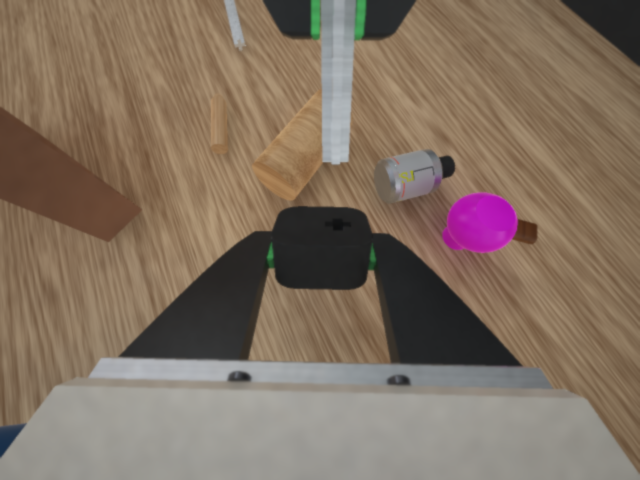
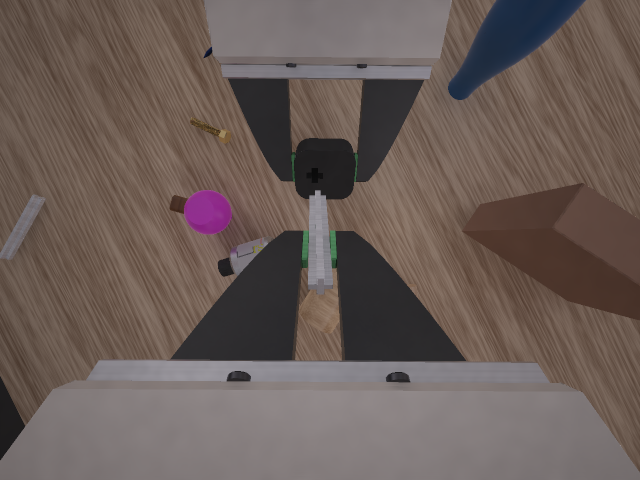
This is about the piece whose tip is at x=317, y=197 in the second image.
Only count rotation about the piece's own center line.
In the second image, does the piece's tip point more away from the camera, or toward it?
Away
